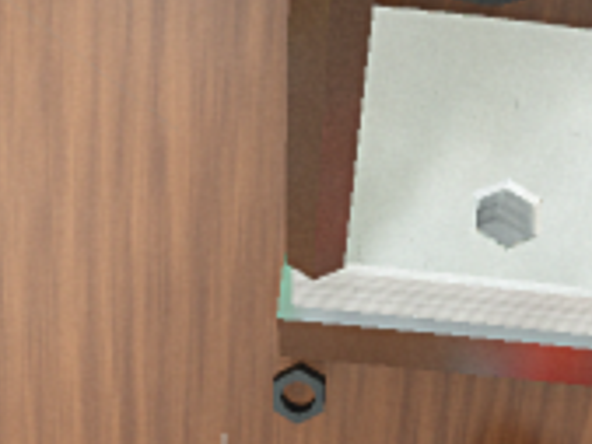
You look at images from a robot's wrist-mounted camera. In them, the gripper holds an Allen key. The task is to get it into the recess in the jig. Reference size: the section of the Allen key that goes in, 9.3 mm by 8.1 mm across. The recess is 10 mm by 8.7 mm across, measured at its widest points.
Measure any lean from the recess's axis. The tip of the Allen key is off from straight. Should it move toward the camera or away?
away

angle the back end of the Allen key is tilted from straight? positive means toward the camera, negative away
-2°

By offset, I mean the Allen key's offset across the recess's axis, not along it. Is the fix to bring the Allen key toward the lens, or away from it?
Away from the lens, 16 mm.

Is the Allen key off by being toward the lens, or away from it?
Toward the lens, 16 mm.

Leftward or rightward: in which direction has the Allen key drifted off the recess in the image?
Leftward

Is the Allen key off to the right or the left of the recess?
It's off to the left.
